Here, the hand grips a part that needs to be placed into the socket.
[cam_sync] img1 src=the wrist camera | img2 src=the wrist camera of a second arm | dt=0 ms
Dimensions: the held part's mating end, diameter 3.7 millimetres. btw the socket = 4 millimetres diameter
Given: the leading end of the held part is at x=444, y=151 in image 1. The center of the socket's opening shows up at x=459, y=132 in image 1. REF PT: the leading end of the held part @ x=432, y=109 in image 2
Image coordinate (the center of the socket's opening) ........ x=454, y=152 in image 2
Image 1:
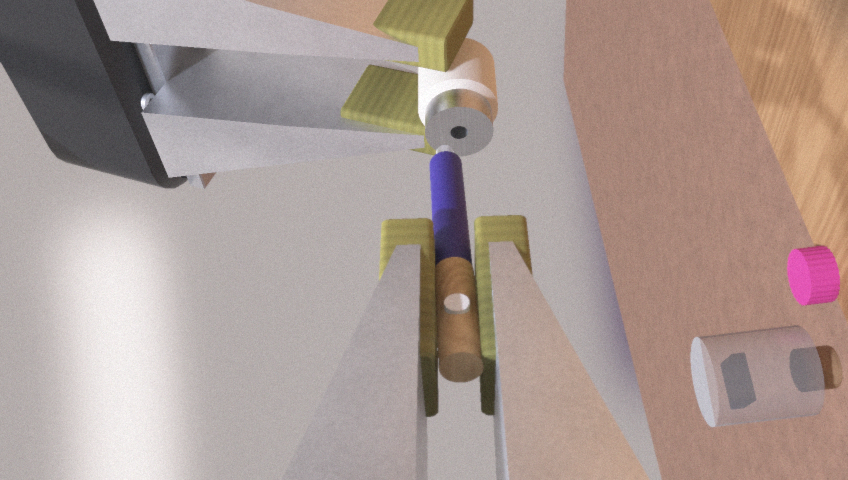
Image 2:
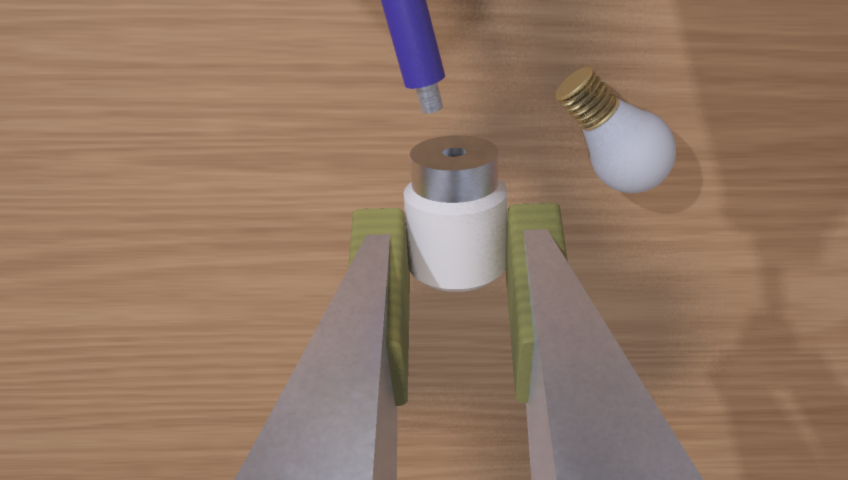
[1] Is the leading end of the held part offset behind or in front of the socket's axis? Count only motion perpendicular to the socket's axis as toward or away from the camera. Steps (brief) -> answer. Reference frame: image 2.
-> Image 2: tip at x=432, y=109, socket at x=454, y=152
Image 1: tip at x=444, y=151, socket at x=459, y=132
Let g be the gap along the axis, d the offset away from image 2's camera, and s the offset to the right in image 2
s ≈ -3.4 mm
In image 2 it looks 7.2 mm out along the axis: 0.92 g + 0.39 d = 7.2
In image 1 it looks -3.3 mm across the axis (right is positive): 1.0 d = -3.3
Solving: g = 9.2 mm, d = -3.3 mm
Answer: In front

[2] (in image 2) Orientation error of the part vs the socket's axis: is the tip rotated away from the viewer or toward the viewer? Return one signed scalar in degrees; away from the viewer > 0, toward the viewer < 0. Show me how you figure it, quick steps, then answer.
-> Tip at x=432, y=109
10 mm back along its center line: x=417, y=51
If it were straight, that would be at x=430, y=50
The difference has a component of 0.6 px away from the viewer
At about 1.8 px/mm, that's 0.6 / 1.8 = 0.3 mm
Its rear end leans asin(0.3 / 10) = 2° that way, so its tip points toward the viewer
Answer: -2

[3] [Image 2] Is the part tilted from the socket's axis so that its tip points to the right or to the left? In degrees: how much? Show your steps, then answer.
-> Tip at x=432, y=109
10 mm back along its center line: x=417, y=51
If it were straight, that would be at x=430, y=50
The difference has a component of 13.1 px to the left
At about 6.24 px/mm, that's 13.1 / 6.24 = 2.1 mm
Its rear end leans asin(2.1 / 10) = 12° that way, so its tip points to the right
Answer: Right, 12°
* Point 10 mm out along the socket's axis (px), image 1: x=460, y=164
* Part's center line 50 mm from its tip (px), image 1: x=457, y=313
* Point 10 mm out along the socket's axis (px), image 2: x=452, y=97
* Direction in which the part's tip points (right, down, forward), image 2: [0.25, 0.86, 0.44]
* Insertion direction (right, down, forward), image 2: [0.05, 0.87, 0.49]
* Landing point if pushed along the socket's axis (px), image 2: x=434, y=160
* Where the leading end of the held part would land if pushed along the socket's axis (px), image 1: x=443, y=122

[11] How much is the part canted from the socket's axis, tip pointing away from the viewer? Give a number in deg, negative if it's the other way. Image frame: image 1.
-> 12
